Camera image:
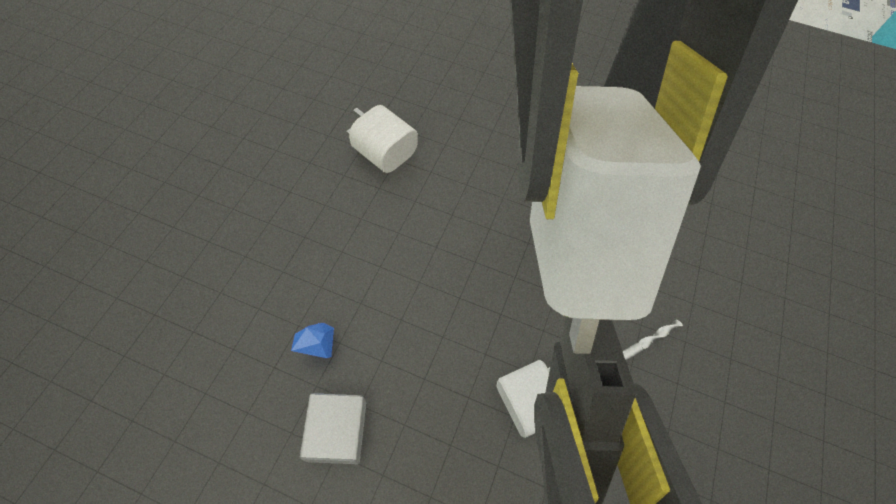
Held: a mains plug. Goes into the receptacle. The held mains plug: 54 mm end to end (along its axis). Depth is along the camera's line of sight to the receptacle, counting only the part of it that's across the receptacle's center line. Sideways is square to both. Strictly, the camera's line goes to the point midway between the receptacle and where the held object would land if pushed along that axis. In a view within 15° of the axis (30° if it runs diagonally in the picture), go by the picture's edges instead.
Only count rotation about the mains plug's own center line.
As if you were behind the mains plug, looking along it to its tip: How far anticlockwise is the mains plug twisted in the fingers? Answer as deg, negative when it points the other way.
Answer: 0
